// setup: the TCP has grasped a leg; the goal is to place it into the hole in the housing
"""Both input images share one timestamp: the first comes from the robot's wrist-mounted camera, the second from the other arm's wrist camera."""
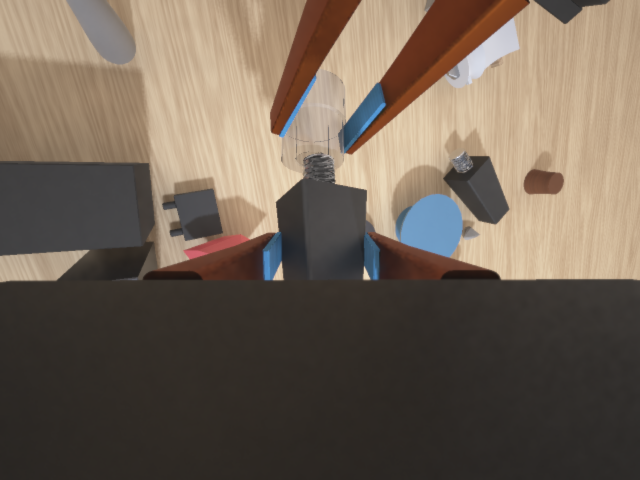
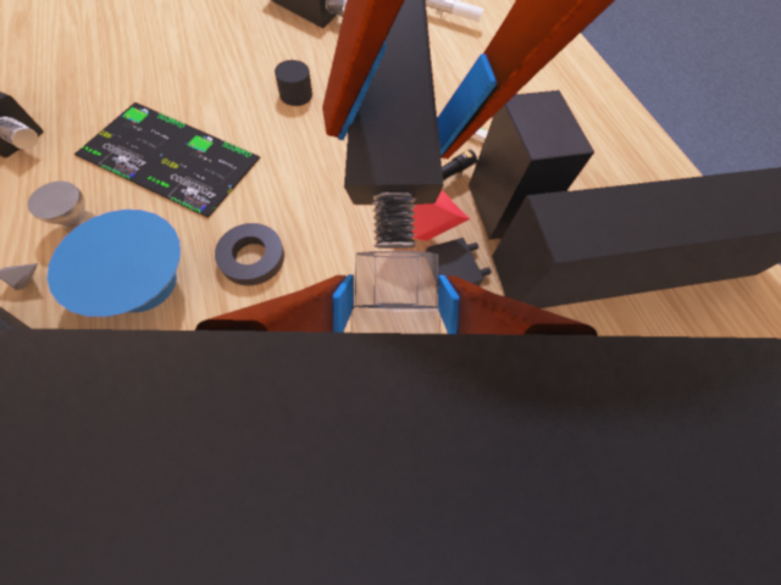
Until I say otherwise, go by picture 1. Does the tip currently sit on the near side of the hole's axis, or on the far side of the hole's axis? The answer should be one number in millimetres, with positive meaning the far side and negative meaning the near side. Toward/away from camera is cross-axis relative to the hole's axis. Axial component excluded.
-4

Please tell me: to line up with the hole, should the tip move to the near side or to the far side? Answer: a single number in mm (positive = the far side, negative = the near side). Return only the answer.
+4

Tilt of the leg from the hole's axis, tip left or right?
left

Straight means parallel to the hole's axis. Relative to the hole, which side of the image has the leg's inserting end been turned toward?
Left
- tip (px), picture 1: (318, 160)
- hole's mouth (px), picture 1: (312, 160)
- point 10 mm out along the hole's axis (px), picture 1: (312, 179)
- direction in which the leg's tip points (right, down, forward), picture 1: [-0.03, -0.97, 0.24]
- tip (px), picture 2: (394, 247)
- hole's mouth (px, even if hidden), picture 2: (396, 254)
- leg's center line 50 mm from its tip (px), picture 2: (392, 110)
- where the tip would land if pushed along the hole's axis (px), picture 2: (394, 253)
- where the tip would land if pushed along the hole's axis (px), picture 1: (318, 156)
